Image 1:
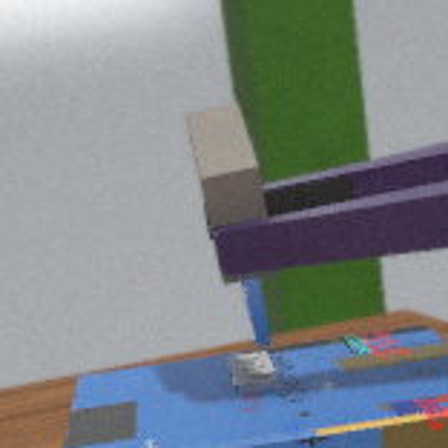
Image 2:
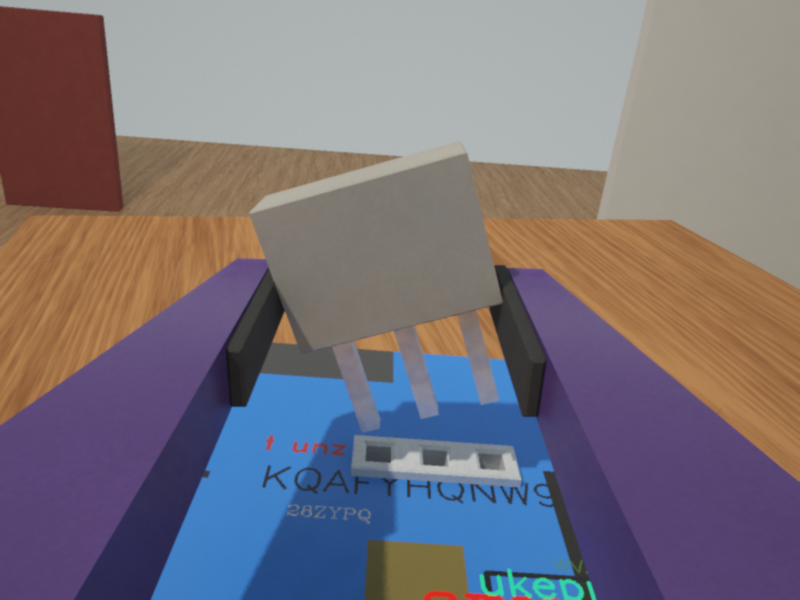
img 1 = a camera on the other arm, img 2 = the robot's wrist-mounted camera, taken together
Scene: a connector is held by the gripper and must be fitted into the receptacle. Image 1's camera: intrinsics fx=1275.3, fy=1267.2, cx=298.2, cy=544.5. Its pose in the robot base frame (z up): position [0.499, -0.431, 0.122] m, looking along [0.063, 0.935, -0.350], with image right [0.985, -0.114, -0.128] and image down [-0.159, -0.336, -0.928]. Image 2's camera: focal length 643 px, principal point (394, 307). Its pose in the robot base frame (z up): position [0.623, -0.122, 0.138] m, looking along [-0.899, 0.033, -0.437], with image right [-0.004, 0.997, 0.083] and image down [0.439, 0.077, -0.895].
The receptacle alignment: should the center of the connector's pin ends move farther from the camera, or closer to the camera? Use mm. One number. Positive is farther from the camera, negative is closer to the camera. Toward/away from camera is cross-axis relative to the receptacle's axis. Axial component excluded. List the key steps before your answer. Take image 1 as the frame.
Image 1: tip at (257, 317), receptacle at (252, 366)
Image 2: tip at (429, 412), receptacle at (435, 455)
Let g be the gap along the axis, d the offset away from image 1's camera, and s the offset to the right in image 1
s ≈ 3.0 mm
In image 1 it looks 12.0 mm out along the axis: 0.98 g + 0.21 d = 12.0
In image 2 it looks -2.4 mm across the axis (right is positive): 1.0 d + 0.09 s = -2.4
Solving: g = 12.8 mm, d = -2.7 mm
=> +2.7
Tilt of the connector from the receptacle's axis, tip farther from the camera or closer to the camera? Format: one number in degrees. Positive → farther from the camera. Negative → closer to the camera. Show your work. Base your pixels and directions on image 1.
If it were straight, the connector would be seen about 80° from end-on
It's seen about 59° from end-on
Its top leans 80 - 59 = 21° closer to the camera, so its tip points farther from the camera
=> +21
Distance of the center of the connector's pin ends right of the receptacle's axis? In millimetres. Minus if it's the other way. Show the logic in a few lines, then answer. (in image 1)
Tip at (257, 317), receptacle at (252, 366)
Gap along the axis ≈ 12.9 mm
Pushed straight in, it lands at (264, 367)
Its miss has a component of 11.7 px right
Scale that way ≈ 3.89 px/mm
Offset = 11.7 / 3.89 = 3.0 mm
=> +3.0
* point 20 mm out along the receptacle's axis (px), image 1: (241, 289)
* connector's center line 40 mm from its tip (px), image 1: (226, 171)
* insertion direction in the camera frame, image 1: [0.13, 0.93, 0.35]
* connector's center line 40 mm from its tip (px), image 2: (372, 221)
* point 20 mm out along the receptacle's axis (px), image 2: (446, 374)
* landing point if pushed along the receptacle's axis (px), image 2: (422, 463)
